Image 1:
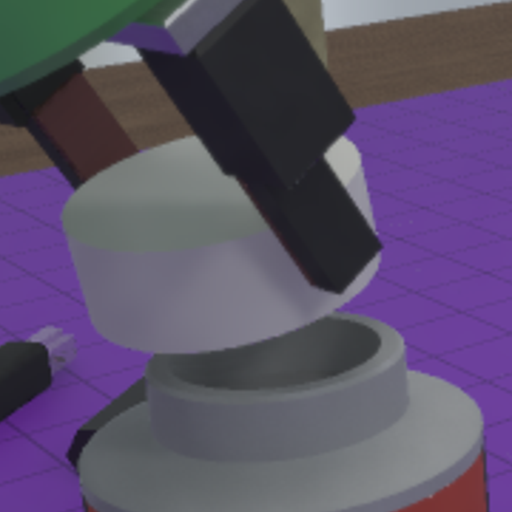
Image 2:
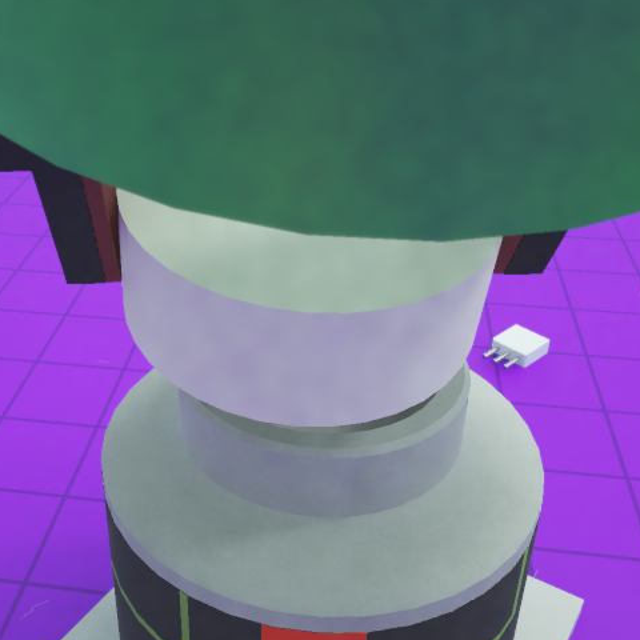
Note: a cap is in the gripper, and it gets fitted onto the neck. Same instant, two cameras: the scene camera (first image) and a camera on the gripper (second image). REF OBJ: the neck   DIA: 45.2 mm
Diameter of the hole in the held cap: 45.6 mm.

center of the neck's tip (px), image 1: [275, 351]
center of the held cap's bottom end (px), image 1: [237, 281]
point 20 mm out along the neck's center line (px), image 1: [264, 244]
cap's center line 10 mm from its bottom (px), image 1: [224, 230]
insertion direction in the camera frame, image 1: [0.03, 0.96, 0.29]
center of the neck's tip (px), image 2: [321, 357]
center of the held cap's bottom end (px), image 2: [298, 295]
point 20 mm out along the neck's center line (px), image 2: [327, 242]
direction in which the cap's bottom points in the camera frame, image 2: [-0.03, 0.77, 0.64]
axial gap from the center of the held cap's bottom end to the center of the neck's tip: 13.2 mm
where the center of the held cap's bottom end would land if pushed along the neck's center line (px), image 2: [296, 370]
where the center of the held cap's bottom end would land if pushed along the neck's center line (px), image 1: [245, 351]

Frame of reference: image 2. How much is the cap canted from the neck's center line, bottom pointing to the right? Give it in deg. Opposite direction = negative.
-3

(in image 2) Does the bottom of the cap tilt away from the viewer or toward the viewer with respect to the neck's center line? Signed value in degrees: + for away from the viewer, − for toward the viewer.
10

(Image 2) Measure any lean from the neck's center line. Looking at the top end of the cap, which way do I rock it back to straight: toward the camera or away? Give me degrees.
Away from the camera, 10°

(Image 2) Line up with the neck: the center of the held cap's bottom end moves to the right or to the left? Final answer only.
right

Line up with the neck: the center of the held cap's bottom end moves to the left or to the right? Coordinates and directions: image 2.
right

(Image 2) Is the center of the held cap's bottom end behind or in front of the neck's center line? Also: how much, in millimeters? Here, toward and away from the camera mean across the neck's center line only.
3.8 mm in front

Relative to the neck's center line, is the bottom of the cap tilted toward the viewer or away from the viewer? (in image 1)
away

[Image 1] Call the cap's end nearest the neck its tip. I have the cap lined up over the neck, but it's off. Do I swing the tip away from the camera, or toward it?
Toward the camera.
